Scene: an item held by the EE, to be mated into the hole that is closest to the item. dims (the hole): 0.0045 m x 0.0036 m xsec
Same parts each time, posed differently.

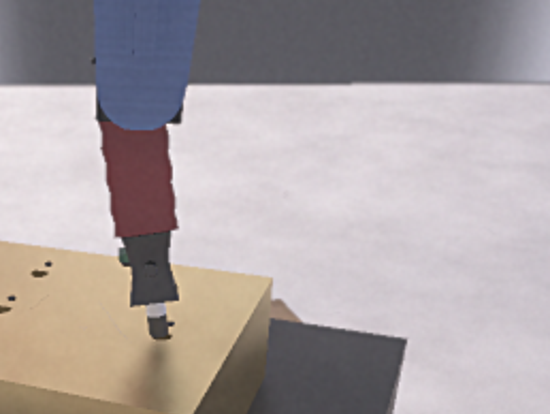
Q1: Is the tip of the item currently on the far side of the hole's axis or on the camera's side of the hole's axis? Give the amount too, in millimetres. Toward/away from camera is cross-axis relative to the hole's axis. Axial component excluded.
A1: camera's side, 1.8 mm
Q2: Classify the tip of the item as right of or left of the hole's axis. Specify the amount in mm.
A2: left, 0.6 mm
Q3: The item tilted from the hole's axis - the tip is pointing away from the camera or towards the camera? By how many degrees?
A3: towards, 4°
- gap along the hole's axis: 1.5 mm

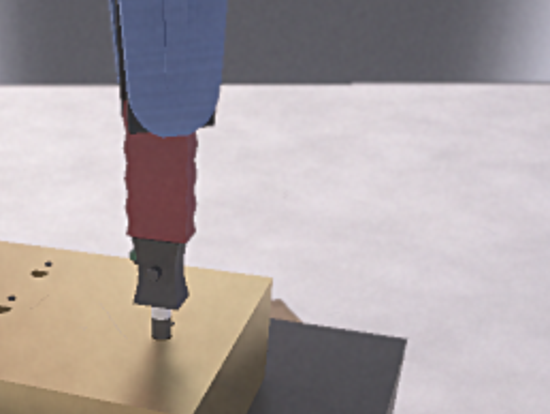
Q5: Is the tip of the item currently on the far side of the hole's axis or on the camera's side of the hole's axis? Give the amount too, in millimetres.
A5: 0.0 mm
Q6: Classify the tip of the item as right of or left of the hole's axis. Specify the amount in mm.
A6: left, 0.1 mm
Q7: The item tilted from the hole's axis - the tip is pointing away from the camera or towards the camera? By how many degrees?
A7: 0°
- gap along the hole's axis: 0.2 mm

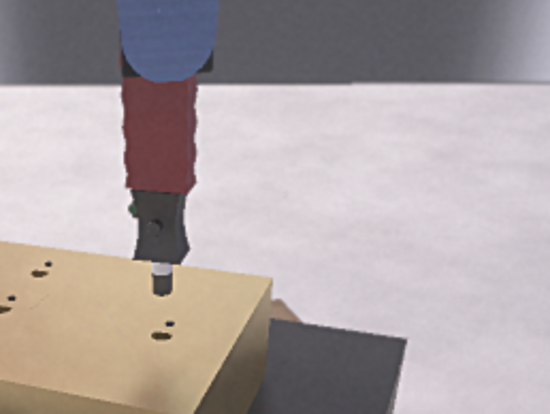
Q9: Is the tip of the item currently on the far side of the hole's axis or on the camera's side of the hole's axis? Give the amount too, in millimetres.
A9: far side, 1.4 mm
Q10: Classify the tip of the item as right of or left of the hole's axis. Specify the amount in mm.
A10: right, 0.2 mm
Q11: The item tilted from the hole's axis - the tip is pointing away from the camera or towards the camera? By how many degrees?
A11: away, 2°
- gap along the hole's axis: 9.6 mm
